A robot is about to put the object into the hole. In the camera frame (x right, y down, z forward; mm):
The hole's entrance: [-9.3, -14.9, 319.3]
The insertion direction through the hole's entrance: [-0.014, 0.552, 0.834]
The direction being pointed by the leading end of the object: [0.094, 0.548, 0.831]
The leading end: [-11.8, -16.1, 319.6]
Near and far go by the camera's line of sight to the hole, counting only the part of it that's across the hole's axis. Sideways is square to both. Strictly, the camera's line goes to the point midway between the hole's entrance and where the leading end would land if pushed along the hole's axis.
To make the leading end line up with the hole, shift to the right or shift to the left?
Right
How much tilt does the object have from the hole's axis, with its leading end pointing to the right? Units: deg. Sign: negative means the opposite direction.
6
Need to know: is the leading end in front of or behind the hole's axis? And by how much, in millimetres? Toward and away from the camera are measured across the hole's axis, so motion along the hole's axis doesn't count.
1 mm behind
